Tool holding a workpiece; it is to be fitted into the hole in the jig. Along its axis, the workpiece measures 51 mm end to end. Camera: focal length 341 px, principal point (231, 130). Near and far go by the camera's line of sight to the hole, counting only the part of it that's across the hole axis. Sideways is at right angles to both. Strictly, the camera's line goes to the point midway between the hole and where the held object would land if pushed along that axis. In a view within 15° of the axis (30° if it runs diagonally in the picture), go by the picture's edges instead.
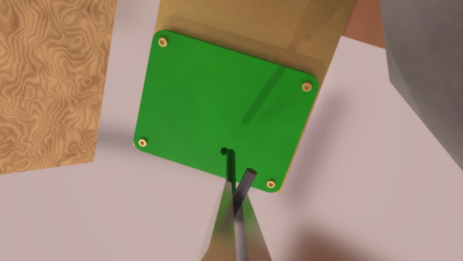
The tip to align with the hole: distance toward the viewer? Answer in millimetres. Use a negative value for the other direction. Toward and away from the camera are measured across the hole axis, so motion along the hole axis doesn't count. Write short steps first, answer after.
Tip at (230, 152), hole at (224, 151)
Gap along the axis ≈ 12.0 mm
Pushed straight in, it lands at (234, 143)
Its miss has a component of 11.1 px toward the viewer
Scale that way ≈ 1.8 px/mm
Offset = 11.1 / 1.8 = 6.2 mm
Final answer: -6.2
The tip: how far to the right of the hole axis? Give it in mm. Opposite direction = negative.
3.1
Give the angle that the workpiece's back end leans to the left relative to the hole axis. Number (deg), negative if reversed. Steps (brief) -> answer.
Tip at (230, 152)
20 mm back along its center line: (230, 172)
If it were straight, that would be at (224, 170)
The difference has a component of 6.9 px to the right
At about 2.38 px/mm, that's 6.9 / 2.38 = 2.9 mm
Its back end leans asin(2.9 / 20) = 8° that way, so its tip points to the left
Final answer: -8
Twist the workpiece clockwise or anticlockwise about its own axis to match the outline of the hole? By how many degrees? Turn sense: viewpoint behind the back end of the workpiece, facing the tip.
Hard to tell from this view: probably between 3° anticlockwise and 37° anticlockwise. A closer look or another angle would help.
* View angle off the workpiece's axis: 25°
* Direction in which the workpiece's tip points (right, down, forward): [0.00, -0.36, 0.93]
